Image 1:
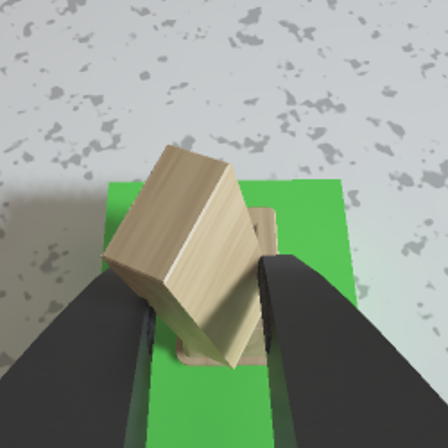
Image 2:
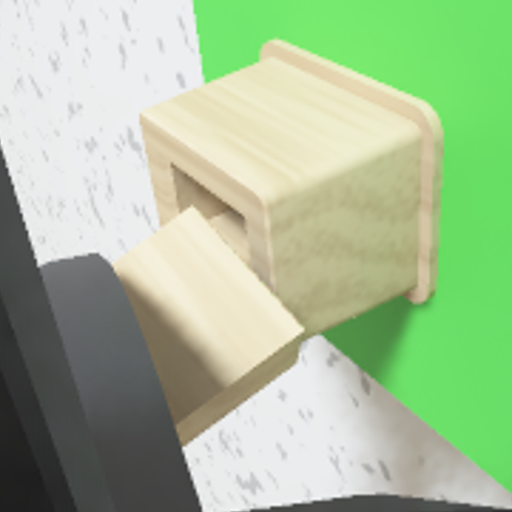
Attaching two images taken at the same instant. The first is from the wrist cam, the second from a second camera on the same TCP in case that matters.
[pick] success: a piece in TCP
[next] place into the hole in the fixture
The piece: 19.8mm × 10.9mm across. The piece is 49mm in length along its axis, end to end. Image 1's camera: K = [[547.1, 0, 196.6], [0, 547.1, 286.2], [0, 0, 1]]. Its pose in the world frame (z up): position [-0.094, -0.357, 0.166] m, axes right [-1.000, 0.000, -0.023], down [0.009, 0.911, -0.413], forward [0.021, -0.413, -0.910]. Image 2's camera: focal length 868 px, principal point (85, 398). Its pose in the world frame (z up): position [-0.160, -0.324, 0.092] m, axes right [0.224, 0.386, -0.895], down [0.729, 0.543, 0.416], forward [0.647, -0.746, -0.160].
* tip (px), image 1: (232, 319)
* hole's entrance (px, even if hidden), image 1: (229, 265)
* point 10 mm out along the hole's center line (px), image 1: (231, 244)
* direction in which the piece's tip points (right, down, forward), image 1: [0.25, 0.37, 0.90]
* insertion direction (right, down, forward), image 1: [0.02, 0.41, 0.91]
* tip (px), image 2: (247, 284)
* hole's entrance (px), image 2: (205, 228)
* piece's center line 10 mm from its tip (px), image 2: (179, 334)
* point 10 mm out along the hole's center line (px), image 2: (137, 258)
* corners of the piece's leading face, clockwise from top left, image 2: (194, 203), (306, 329), (299, 361), (198, 246)
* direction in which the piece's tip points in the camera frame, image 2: [0.81, -0.59, 0.04]
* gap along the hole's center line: 2.4 mm
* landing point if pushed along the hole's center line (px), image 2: (265, 276)
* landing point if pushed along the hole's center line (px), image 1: (232, 323)

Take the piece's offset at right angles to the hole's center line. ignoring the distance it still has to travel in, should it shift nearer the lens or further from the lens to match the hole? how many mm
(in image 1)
further from the lens, 14.6 mm

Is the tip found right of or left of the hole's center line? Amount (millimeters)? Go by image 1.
right, 1.7 mm

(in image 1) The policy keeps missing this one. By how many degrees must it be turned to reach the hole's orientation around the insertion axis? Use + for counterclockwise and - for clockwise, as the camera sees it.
29°

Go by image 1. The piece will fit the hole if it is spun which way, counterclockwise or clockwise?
counterclockwise

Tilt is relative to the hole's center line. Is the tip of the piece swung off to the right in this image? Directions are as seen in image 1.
Yes.

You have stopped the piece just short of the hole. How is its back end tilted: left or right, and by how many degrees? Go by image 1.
Left, 13°

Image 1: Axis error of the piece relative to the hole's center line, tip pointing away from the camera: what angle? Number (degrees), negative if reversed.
4

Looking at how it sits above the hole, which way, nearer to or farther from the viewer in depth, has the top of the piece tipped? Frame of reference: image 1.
Toward the viewer

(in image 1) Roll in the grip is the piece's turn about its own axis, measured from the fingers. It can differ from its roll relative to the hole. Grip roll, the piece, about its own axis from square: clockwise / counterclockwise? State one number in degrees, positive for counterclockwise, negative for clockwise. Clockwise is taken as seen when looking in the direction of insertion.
-28

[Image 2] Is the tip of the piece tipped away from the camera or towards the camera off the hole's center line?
towards

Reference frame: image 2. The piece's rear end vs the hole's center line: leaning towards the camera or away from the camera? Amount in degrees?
away, 6°
